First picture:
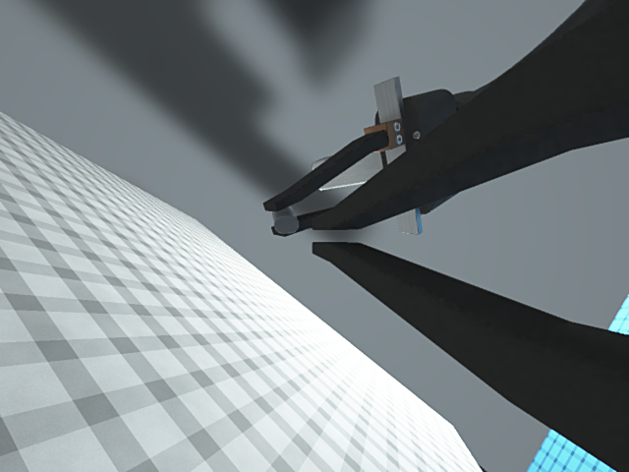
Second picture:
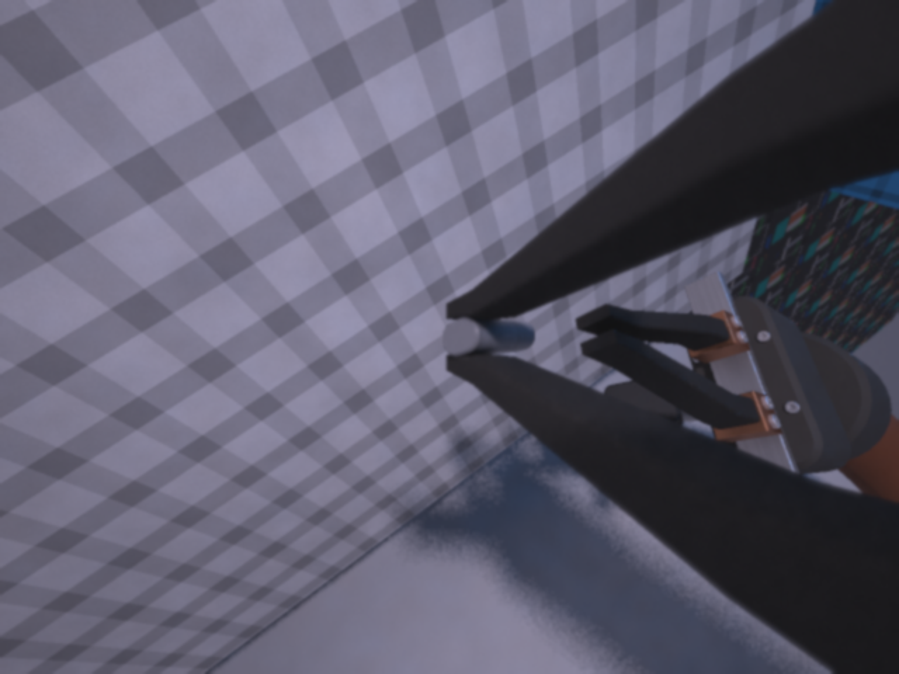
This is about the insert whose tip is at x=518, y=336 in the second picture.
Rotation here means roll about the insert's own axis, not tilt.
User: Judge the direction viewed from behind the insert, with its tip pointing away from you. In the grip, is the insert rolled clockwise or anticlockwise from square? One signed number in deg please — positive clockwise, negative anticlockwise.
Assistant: -15
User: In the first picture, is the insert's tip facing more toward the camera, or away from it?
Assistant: Toward
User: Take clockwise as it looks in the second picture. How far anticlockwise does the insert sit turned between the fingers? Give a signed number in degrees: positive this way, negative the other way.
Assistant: 15
